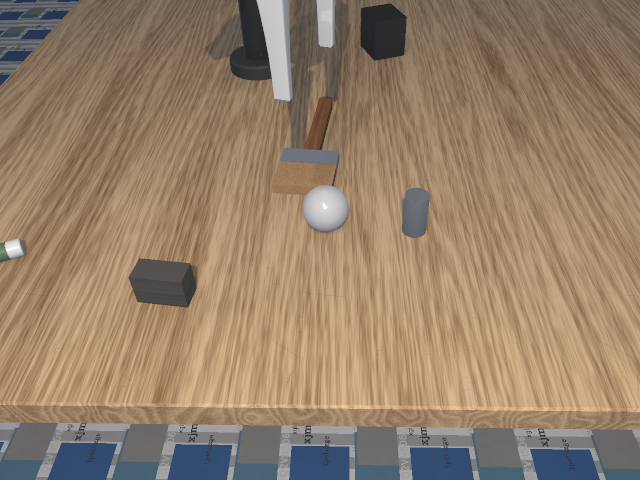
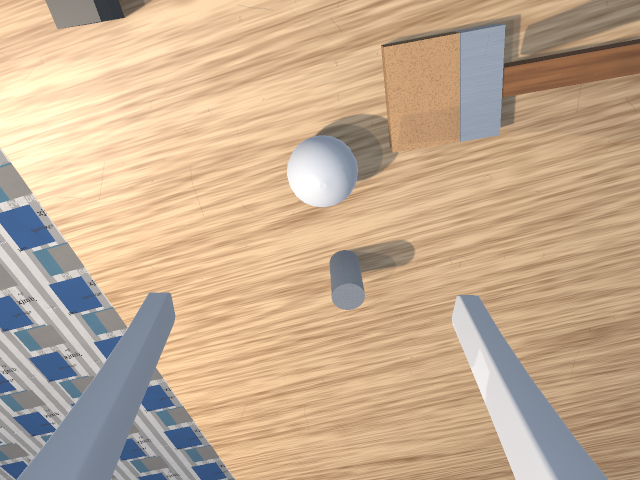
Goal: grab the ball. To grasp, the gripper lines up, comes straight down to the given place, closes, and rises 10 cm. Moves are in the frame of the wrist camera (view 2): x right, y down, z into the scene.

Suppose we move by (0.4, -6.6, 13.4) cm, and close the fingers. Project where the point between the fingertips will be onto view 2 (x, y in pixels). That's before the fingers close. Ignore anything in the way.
(322, 174)

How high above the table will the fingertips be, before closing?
2.5 cm

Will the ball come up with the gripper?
Yes
